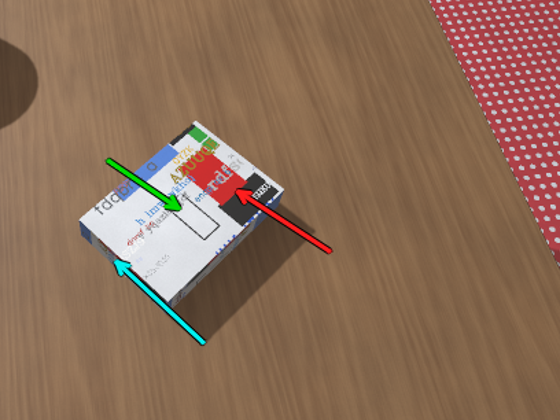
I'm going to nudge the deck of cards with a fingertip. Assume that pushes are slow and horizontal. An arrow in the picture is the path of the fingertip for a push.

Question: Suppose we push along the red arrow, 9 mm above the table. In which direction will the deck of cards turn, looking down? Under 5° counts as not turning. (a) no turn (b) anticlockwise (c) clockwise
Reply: b
